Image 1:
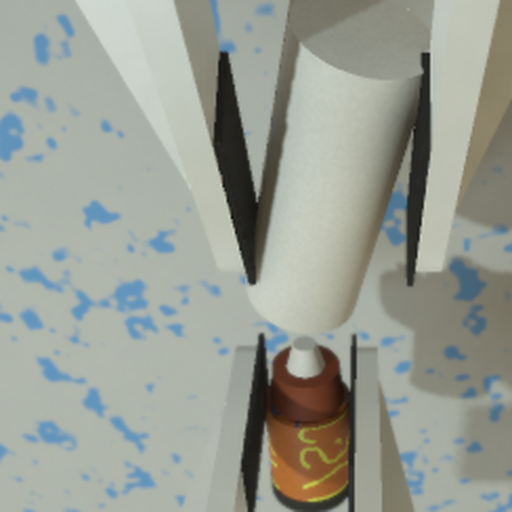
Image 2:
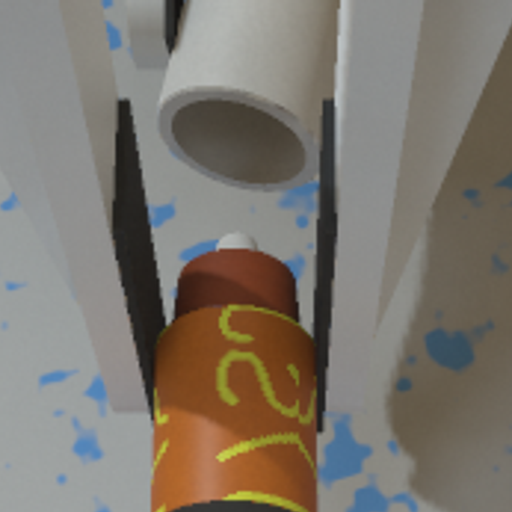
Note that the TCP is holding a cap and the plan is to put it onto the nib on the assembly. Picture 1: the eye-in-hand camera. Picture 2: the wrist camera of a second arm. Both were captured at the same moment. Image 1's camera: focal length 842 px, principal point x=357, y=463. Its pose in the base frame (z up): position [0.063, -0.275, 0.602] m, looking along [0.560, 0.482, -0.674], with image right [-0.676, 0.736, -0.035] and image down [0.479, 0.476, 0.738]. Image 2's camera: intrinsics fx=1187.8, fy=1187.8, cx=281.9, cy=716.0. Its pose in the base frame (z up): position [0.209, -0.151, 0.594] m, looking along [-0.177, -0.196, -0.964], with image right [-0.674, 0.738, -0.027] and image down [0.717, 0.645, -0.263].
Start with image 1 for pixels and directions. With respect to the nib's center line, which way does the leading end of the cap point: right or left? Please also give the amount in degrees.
11.8° left
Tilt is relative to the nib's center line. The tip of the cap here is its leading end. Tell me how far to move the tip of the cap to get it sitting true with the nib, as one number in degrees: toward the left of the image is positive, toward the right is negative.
-11.8°
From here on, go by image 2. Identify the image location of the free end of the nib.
x=237, y=245
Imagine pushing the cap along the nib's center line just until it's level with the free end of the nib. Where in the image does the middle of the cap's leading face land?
x=237, y=238
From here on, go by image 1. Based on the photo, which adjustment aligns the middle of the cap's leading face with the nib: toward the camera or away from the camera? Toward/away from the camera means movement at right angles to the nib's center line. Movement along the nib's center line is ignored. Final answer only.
Away
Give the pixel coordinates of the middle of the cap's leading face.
x=301, y=291
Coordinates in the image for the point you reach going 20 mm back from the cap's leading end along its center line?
x=322, y=205
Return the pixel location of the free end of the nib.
x=304, y=343
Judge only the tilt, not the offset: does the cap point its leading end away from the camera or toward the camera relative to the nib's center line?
Away
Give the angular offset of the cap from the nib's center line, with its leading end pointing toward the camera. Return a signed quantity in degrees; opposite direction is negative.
-11.3
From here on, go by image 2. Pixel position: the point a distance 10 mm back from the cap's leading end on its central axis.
x=257, y=65
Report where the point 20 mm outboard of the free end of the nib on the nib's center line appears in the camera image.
x=239, y=102
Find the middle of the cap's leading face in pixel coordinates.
x=238, y=144
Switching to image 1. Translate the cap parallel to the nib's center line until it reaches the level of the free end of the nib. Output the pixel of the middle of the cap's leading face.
x=304, y=347
